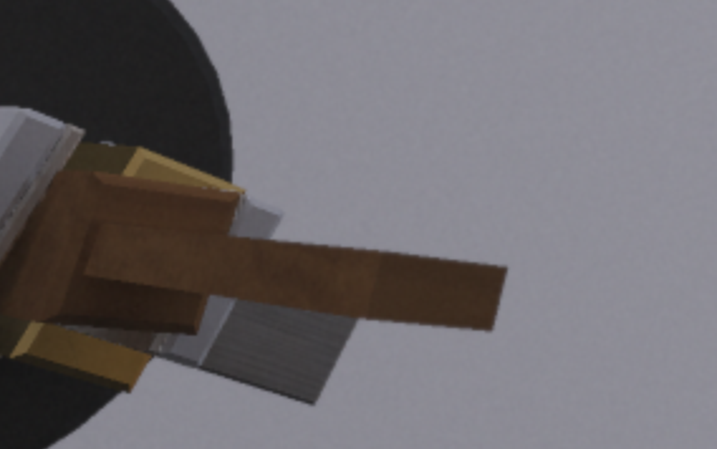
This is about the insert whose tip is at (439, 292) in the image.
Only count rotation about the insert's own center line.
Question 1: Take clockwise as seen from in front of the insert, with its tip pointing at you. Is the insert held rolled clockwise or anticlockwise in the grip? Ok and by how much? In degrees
anticlockwise, 13°
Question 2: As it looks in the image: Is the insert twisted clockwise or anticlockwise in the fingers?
anticlockwise
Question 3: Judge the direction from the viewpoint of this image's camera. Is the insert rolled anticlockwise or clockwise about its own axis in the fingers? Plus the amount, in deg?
anticlockwise, 13°
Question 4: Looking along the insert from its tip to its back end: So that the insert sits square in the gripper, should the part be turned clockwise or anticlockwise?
clockwise
